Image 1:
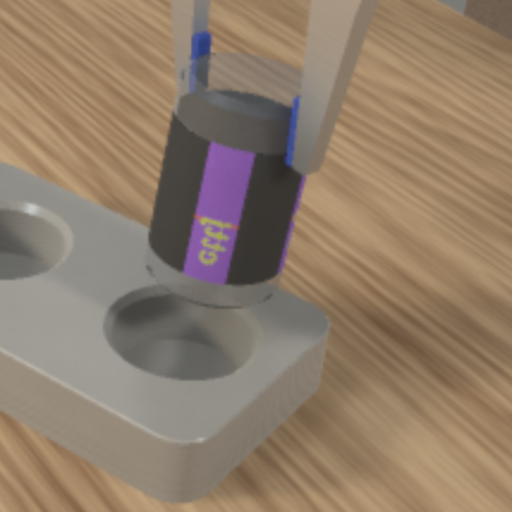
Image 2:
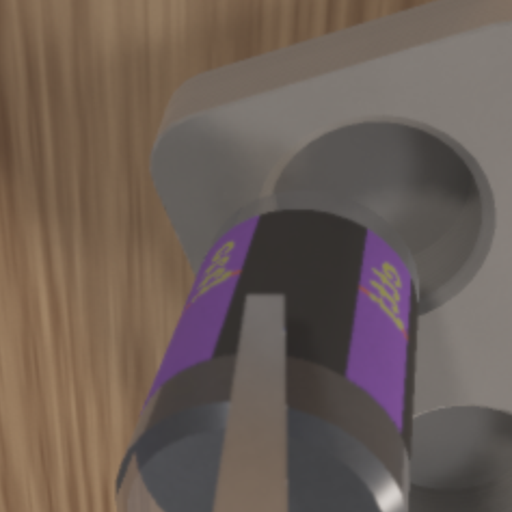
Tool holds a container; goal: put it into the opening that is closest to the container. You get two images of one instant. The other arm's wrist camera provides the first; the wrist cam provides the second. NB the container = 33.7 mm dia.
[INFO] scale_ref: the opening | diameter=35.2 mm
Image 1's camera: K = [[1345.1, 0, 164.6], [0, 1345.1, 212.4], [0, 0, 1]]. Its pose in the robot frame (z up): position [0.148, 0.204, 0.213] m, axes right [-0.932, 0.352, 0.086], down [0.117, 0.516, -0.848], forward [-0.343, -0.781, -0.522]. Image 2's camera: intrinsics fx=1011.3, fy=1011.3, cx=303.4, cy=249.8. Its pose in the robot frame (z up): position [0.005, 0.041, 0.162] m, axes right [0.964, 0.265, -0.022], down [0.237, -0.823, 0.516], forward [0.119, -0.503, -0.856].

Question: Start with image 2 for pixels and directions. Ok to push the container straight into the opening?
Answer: Not yet. Tilt the container's back end 6 degrees right, pivoting on its leading end. Shift the container 10 mm right and 4 mm towards the camera. Then push it straight in.
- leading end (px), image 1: (210, 275)
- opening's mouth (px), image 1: (183, 329)
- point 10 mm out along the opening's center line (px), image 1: (187, 296)
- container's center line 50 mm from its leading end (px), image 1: (251, 90)
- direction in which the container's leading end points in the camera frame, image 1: [-0.17, 0.87, 0.47]
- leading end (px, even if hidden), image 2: (311, 279)
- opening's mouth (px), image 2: (375, 225)
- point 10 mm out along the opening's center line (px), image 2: (377, 257)
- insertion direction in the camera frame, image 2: [0.02, -0.52, 0.86]
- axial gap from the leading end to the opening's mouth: 10 mm
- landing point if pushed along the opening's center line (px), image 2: (312, 246)
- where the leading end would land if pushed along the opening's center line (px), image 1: (206, 308)
